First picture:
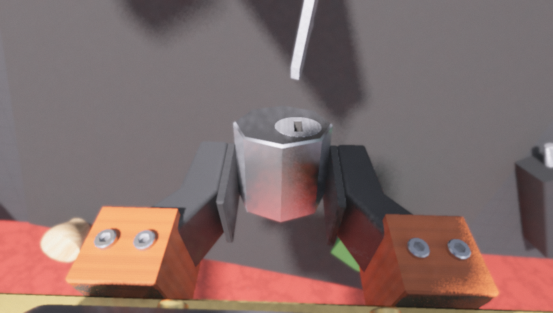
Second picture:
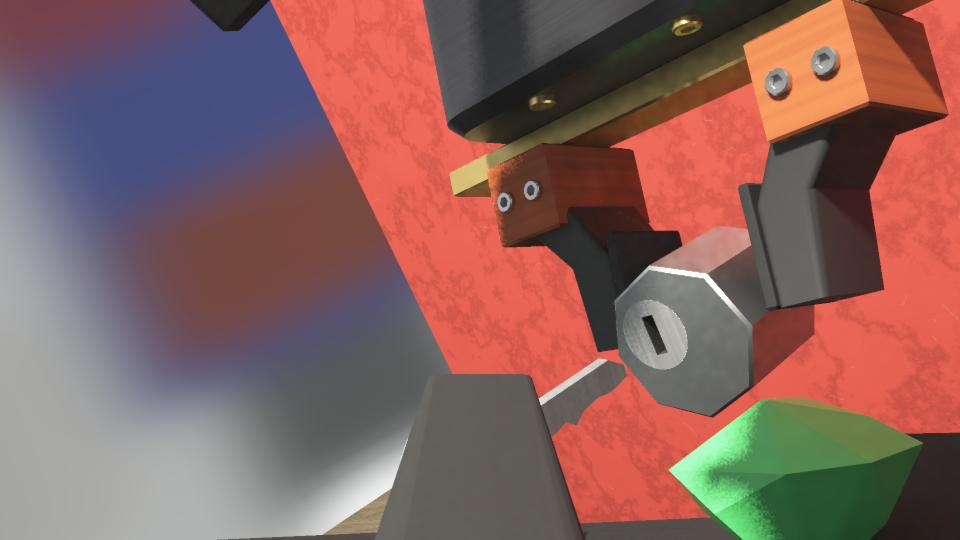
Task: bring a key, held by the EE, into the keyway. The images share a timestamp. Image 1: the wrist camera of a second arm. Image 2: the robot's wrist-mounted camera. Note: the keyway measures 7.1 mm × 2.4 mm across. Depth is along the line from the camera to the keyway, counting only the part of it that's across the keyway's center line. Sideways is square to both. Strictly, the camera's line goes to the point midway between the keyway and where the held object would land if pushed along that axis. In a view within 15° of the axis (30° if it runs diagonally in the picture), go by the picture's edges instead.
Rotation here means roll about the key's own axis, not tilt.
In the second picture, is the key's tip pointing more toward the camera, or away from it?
Away
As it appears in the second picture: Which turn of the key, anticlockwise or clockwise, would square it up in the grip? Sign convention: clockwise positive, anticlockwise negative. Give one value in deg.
25
